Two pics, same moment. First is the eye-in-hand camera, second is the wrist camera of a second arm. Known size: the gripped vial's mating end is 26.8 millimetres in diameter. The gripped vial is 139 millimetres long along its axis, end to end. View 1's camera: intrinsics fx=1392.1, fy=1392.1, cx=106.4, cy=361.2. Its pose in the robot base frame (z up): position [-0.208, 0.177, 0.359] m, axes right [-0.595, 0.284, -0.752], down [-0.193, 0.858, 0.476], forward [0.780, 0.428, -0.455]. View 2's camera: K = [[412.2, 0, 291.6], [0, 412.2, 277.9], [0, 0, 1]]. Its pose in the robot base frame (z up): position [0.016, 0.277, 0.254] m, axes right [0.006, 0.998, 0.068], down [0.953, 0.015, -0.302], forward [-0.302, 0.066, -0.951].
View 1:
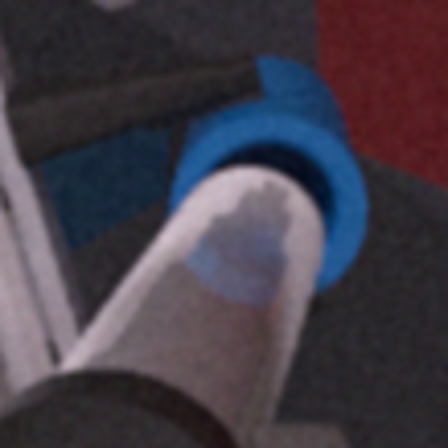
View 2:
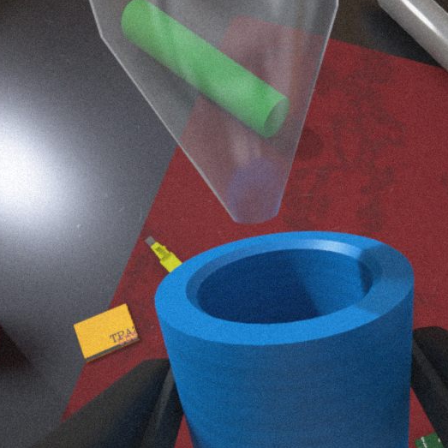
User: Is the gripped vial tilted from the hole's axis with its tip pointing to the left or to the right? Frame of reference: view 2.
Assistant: Right
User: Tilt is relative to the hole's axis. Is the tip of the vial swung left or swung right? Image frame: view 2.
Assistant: It's swung right.
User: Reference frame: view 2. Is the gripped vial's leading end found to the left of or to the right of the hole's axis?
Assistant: Left
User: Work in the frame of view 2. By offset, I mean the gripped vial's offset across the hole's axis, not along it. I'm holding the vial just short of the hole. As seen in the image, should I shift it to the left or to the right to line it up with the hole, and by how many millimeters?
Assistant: To the right, 3.1 mm
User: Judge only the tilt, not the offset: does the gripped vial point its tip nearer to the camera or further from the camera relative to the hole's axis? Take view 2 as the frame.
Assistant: Further
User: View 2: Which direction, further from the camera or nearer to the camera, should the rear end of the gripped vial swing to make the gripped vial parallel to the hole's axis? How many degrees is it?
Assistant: Further, 7 deg
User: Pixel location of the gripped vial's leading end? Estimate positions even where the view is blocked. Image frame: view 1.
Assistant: (265, 209)
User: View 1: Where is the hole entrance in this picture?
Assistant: (267, 212)
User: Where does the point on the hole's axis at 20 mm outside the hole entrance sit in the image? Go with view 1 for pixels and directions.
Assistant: (268, 238)
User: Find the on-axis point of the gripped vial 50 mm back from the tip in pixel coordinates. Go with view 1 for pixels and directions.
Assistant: (225, 285)
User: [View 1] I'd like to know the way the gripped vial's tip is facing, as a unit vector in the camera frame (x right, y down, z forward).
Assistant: [0.23, -0.34, 0.91]
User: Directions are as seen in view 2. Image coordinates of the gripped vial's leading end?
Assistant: (255, 214)
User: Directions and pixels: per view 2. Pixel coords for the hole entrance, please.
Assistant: (283, 272)
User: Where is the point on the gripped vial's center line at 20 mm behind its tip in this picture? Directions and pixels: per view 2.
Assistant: (228, 60)
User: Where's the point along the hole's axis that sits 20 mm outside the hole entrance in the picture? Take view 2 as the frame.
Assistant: (268, 139)
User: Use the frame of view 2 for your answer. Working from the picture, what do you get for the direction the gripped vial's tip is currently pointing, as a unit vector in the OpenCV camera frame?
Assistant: [0.11, 0.84, 0.53]
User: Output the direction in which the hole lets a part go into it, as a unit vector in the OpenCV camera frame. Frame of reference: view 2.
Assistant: [0.09, 0.90, 0.42]
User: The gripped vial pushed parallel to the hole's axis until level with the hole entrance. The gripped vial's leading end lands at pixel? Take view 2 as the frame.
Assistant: (263, 274)
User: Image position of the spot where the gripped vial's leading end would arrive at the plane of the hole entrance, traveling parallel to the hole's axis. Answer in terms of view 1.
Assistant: (264, 197)
